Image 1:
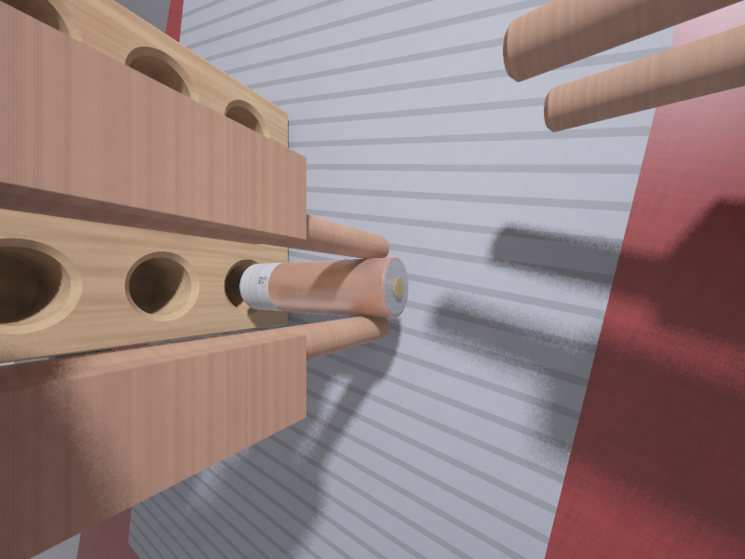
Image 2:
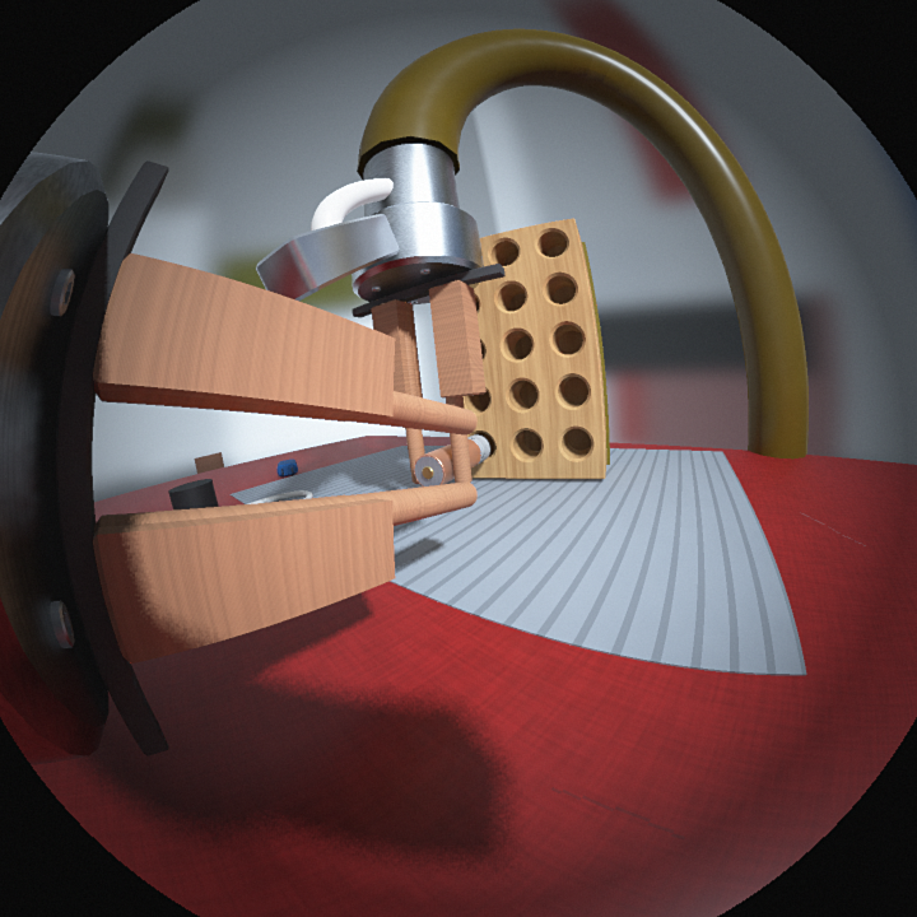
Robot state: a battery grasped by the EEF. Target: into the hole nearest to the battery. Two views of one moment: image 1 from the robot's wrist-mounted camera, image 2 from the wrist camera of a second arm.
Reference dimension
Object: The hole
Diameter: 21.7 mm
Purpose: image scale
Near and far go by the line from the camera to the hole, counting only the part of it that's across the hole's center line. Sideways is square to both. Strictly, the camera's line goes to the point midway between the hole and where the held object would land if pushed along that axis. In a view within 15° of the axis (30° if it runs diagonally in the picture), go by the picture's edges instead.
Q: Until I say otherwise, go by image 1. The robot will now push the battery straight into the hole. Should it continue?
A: Yes. It's lined up and straight, so push it straight in.
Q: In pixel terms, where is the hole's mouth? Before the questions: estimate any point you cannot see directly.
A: (248, 286)
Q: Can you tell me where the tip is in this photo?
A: (258, 286)
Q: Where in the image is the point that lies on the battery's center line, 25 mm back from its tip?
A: (299, 286)
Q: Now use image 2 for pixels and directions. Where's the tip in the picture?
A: (477, 448)
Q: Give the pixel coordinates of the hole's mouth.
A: (480, 446)
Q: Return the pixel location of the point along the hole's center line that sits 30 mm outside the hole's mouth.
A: (464, 454)
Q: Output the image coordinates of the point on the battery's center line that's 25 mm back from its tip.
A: (463, 455)
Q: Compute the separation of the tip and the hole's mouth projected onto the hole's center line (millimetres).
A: 6.8
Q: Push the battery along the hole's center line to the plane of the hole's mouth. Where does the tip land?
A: (480, 446)
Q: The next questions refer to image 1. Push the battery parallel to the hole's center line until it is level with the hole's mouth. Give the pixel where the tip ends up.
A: (249, 286)
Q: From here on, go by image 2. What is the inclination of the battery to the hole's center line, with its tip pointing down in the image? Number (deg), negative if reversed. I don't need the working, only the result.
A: 0
